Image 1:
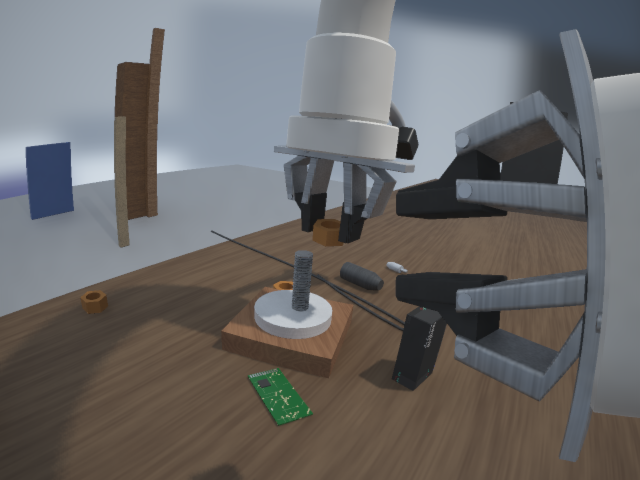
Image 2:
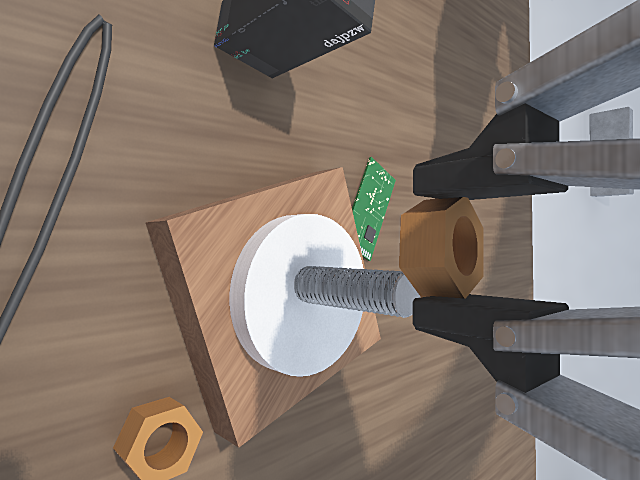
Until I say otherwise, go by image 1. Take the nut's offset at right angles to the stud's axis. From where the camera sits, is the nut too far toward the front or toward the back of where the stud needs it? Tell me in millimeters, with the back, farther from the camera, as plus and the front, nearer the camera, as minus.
+1.6 mm
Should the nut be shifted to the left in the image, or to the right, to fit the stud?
It should be shifted to the left.
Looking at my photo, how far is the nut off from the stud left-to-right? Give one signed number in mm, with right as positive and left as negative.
+20.1 mm
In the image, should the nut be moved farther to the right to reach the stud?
No
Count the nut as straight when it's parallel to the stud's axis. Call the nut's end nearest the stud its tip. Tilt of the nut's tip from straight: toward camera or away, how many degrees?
Away, 6°
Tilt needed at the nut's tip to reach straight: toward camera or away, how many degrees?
Toward, 6°
